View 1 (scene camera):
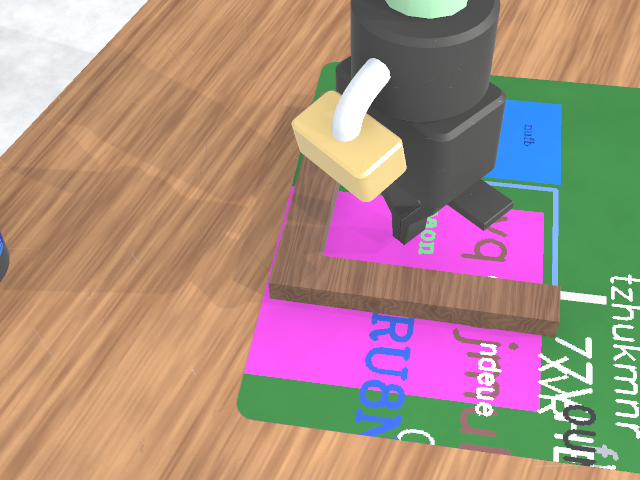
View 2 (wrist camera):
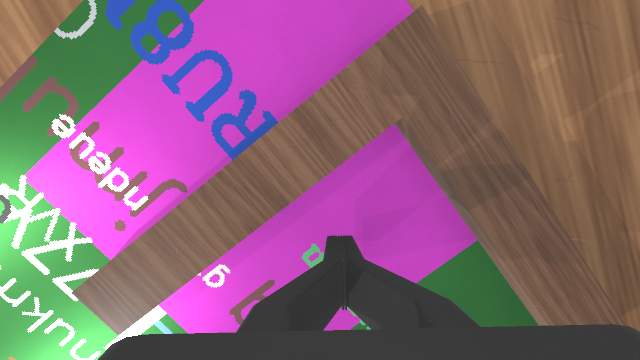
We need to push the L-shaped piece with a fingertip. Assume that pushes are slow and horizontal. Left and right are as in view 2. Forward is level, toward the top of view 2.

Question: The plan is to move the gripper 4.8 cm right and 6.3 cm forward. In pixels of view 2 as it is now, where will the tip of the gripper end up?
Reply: [474, 98]

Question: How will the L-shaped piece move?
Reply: It slides along with almost no turn.

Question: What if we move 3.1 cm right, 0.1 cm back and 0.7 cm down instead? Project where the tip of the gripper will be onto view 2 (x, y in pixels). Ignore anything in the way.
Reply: [410, 250]

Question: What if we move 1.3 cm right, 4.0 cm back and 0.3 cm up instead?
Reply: [369, 345]

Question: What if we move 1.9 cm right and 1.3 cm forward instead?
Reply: [387, 226]
